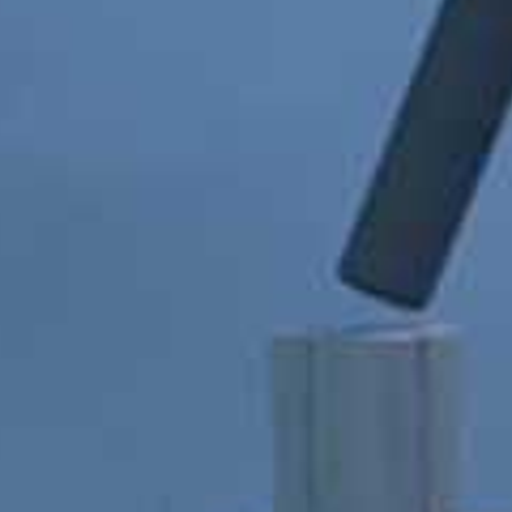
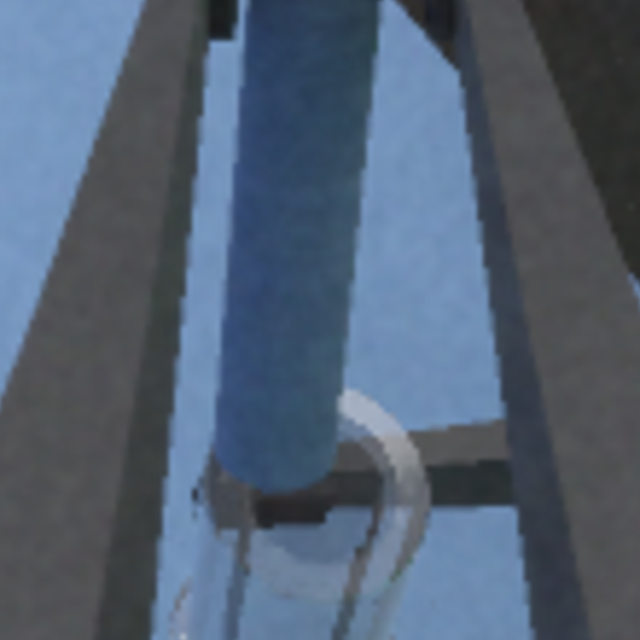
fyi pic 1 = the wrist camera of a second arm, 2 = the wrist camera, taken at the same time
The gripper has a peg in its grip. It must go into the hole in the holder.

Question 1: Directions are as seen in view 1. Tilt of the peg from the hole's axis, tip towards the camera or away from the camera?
away

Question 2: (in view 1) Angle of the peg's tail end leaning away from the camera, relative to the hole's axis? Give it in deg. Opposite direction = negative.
-5

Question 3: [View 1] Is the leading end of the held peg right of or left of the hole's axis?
right

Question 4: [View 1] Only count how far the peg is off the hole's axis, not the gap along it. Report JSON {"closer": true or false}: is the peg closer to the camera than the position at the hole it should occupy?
{"closer": false}

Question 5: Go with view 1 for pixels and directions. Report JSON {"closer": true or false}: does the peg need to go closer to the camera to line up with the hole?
{"closer": true}

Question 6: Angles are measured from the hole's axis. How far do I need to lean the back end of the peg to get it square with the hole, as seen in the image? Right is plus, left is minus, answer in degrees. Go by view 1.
-23°
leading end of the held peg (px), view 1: (378, 295)
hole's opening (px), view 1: (364, 330)
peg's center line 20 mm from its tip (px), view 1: (442, 138)
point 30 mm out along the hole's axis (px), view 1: (360, 68)
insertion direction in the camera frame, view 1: [0.02, 0.99, 0.13]
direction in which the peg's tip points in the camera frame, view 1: [-0.37, 0.91, 0.20]
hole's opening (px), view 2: (317, 484)
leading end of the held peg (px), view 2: (273, 455)
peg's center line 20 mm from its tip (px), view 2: (289, 280)
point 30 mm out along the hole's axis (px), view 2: (354, 322)
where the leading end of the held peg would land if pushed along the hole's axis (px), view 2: (270, 474)
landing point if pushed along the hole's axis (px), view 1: (379, 328)
